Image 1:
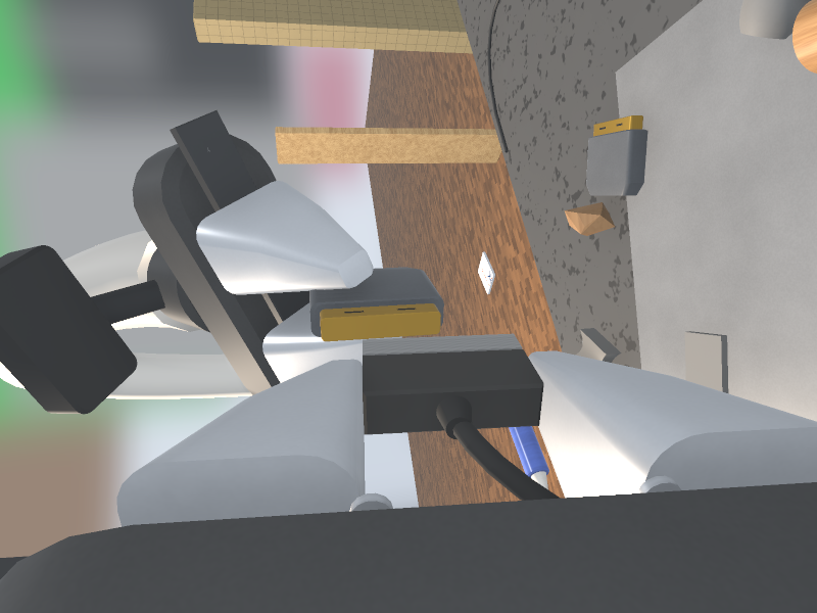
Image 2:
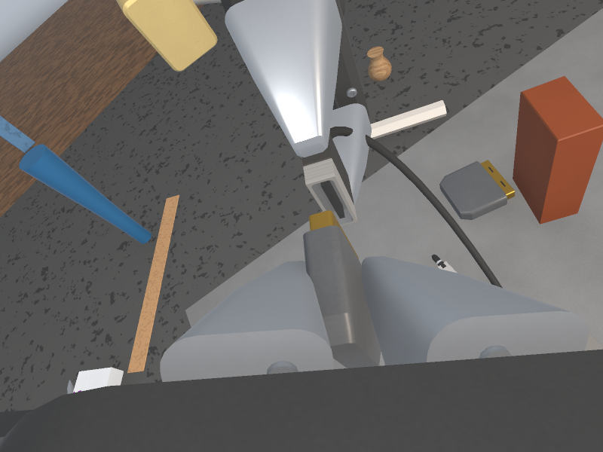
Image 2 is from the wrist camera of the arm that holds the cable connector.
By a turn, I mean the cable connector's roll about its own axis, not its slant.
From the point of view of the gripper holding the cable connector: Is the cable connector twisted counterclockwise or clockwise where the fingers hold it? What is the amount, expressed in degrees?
22° counterclockwise
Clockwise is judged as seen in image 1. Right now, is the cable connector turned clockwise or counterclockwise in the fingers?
clockwise
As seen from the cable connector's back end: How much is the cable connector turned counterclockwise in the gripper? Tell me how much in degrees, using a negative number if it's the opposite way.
22
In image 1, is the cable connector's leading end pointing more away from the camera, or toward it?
toward
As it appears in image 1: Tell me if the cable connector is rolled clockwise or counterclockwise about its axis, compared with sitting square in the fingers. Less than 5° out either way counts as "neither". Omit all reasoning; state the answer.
clockwise
